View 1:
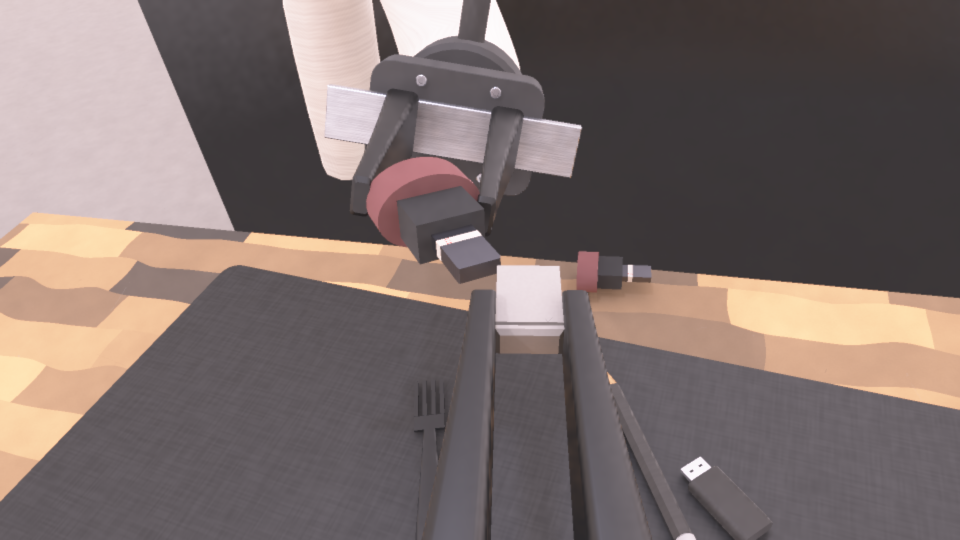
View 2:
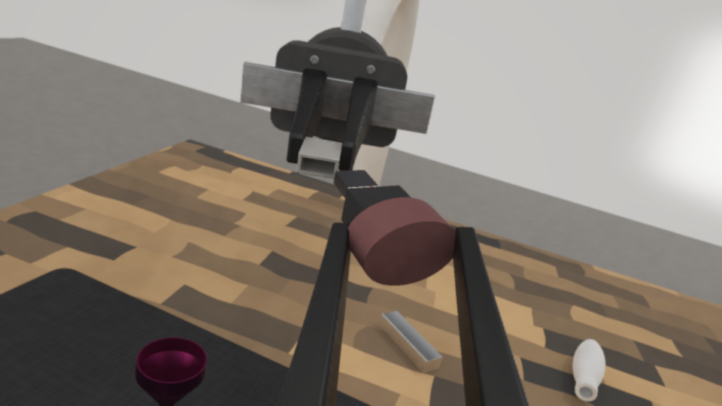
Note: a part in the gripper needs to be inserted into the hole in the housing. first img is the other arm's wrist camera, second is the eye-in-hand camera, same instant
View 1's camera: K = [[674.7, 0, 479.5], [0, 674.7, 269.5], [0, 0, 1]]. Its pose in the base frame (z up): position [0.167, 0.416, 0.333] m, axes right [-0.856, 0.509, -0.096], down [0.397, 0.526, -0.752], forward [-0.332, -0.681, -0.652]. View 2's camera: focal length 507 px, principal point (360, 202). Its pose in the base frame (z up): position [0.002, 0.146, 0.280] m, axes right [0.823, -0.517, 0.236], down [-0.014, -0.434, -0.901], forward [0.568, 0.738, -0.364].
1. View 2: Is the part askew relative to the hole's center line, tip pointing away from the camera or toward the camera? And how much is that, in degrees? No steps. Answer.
Toward, 6°
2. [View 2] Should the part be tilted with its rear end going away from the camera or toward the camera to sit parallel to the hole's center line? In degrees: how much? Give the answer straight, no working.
Toward, 6°
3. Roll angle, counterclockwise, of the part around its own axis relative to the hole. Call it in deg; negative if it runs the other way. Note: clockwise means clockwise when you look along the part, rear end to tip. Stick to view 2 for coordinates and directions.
+1
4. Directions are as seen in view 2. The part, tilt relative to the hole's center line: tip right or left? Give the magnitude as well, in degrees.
Left, 27°
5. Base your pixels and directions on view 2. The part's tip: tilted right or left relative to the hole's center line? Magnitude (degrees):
Left, 27°
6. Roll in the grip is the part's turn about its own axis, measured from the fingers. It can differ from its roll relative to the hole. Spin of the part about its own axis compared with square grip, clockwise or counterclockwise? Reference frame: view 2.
Clockwise
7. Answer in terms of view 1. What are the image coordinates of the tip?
(480, 270)
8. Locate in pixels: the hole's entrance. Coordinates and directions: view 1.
(527, 276)
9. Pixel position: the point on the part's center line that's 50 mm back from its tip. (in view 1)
(415, 193)
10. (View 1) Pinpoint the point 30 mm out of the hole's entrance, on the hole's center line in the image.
(526, 209)
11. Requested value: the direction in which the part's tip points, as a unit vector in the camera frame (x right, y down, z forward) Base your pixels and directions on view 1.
[0.41, 0.49, -0.77]
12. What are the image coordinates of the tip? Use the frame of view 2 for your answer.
(348, 175)
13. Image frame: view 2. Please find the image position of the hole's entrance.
(317, 166)
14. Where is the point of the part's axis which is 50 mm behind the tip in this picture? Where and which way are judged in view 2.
(412, 253)
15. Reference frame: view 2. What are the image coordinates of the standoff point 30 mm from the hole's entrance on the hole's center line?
(308, 195)
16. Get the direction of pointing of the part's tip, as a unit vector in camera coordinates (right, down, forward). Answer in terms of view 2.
[-0.41, -0.52, 0.75]
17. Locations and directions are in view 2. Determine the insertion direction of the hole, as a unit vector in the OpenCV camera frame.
[0.02, -0.39, 0.92]
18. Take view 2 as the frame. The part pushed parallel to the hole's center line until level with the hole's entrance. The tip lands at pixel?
(348, 173)
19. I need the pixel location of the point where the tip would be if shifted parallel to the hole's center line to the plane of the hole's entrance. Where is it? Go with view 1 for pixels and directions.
(480, 278)
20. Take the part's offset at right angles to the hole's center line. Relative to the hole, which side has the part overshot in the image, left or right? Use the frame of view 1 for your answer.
Left
